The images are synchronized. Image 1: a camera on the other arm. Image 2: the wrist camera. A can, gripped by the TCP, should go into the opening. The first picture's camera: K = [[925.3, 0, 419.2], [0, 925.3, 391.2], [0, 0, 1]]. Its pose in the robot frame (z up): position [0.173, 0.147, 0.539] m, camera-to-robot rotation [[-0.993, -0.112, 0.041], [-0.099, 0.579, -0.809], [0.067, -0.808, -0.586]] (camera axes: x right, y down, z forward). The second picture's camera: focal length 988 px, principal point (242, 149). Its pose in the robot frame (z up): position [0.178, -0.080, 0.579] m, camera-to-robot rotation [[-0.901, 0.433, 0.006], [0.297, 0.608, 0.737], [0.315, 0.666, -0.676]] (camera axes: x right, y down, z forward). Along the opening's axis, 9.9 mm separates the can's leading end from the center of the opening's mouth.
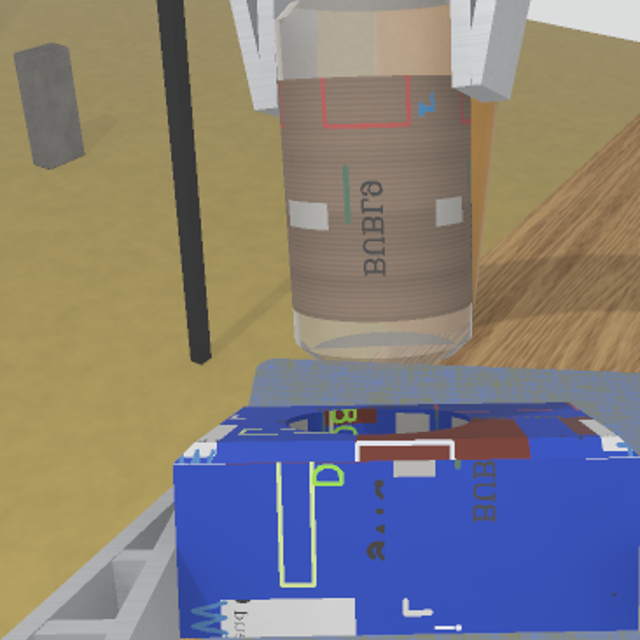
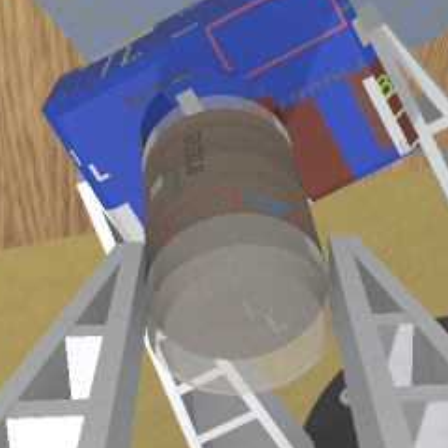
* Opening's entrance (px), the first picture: (378, 419)
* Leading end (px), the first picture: (384, 349)
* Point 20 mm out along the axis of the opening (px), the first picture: (375, 276)
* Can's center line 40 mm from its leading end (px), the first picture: (373, 43)
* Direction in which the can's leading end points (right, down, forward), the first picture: [0.03, 0.95, 0.30]
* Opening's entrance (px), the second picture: (213, 141)
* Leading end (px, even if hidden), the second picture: (217, 156)
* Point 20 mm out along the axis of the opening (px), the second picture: (213, 183)
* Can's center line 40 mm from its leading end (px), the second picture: (240, 309)
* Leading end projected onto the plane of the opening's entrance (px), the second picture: (217, 136)
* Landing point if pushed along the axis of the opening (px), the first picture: (385, 419)
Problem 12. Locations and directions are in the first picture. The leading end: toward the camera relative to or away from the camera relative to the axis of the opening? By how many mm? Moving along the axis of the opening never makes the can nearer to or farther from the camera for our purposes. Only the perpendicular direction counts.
0 mm
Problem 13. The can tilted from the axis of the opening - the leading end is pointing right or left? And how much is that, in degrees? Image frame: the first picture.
Right, 1.2°
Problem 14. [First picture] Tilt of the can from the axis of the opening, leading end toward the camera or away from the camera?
Away
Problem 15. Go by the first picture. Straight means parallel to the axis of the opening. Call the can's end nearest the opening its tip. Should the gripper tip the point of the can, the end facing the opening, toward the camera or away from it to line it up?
Toward the camera
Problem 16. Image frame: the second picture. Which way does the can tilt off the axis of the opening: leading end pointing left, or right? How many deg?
Left, 4.6°
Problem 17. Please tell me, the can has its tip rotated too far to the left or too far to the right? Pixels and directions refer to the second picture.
Too far to the left.
